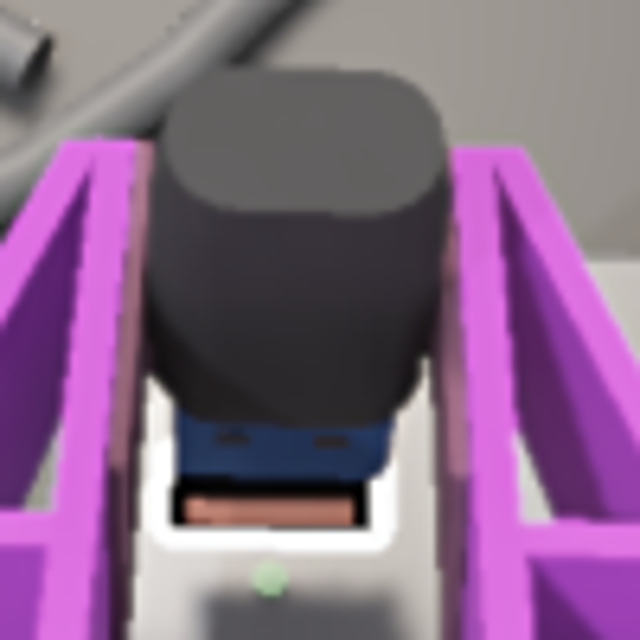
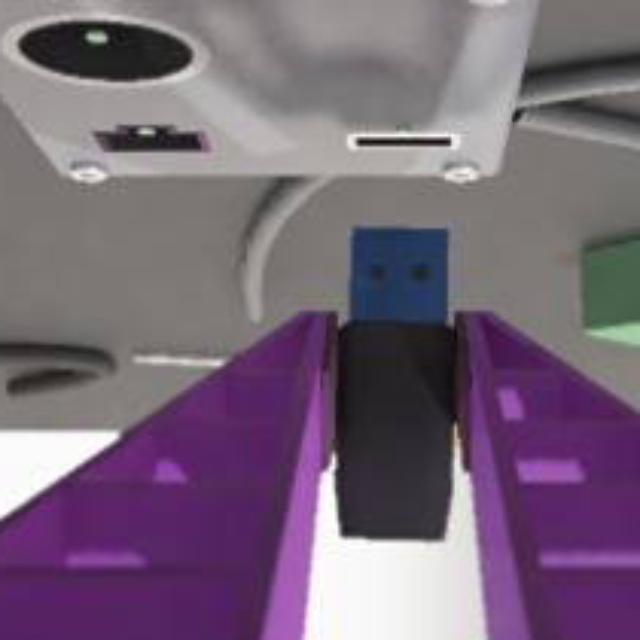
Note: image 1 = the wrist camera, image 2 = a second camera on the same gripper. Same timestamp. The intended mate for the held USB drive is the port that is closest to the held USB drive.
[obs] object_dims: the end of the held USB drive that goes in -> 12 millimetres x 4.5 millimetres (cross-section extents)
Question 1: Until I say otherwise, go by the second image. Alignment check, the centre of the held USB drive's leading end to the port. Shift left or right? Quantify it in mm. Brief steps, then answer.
Tip at [400, 231], port at [403, 141]
Gap along the axis ≈ 12.0 mm
Pushed straight in, it lands at [400, 138]
Its miss has a component of 3.6 px left
Scale that way ≈ 7.94 px/mm
Offset = 3.6 / 7.94 = 0.5 mm
Final answer: right, 0.5 mm

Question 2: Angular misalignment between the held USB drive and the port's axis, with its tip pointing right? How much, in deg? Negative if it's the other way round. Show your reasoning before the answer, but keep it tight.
Tip at [400, 231]
30 mm back along its center line: [393, 473]
If it were straight, that would be at [400, 473]
The difference has a component of 6.7 px left
At about 8.32 px/mm, that's 6.7 / 8.32 = 0.8 mm
Its back end leans asin(0.8 / 30) = 2° that way, so its tip points right
Final answer: 2

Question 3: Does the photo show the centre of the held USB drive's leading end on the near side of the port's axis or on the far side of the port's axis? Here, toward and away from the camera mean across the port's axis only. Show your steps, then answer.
The second image: tip at [400, 231], port at [403, 141]
The first image: tip at [279, 438], port at [271, 493]
Let g be the gap along the axis, d the offset away from the second image's camera, and s the offset to the right in the second image
s ≈ -0.4 mm
In the second image it looks 11.1 mm out along the axis: 0.95 g + 0.3 d = 11.1
In the first image it looks 3.0 mm out along the axis: 0.34 g + 0.94 d + 0.01 s = 3.0
Solving: g = 12.1 mm, d = -1.2 mm
Final answer: near side
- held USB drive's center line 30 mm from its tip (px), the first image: [299, 212]
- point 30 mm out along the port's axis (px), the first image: [272, 286]
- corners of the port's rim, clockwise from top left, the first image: [169, 452], [375, 456], [375, 535], [166, 530]
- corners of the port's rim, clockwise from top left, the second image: [354, 136], [452, 136], [451, 147], [355, 147]
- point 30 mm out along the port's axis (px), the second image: [404, 376]
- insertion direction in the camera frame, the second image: [0.00, -0.98, 0.20]
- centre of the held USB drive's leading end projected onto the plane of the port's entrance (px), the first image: [279, 514]
